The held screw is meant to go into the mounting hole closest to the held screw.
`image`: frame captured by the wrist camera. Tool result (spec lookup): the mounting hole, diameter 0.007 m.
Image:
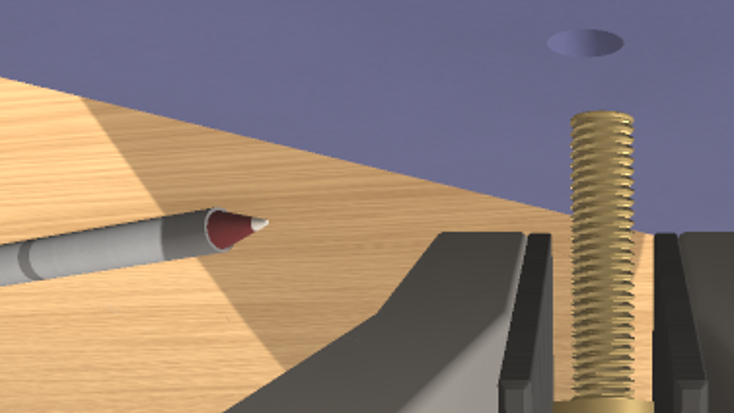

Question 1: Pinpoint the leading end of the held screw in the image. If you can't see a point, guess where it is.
[602, 118]
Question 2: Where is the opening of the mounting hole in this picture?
[585, 43]
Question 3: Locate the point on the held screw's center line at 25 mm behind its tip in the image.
[602, 391]
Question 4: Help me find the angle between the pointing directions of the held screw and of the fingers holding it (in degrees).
67°
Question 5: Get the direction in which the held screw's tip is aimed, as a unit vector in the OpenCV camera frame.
[0.00, -1.00, 0.10]
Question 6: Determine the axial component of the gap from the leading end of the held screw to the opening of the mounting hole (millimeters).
6.3 mm
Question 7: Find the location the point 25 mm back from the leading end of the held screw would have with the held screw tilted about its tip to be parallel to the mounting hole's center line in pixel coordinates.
[602, 389]
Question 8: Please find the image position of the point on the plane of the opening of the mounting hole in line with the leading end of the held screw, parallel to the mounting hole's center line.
[602, 51]
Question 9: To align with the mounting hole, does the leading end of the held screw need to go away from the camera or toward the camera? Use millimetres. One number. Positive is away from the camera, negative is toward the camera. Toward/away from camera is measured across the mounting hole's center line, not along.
-2.1
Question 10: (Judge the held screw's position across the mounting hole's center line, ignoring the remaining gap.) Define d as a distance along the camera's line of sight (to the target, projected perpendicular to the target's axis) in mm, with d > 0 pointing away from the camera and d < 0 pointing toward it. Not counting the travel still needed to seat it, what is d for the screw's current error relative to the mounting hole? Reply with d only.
2.1
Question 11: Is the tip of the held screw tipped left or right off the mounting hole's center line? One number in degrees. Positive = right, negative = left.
0
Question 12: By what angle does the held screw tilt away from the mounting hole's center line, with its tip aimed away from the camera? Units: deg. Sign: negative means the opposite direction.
-4
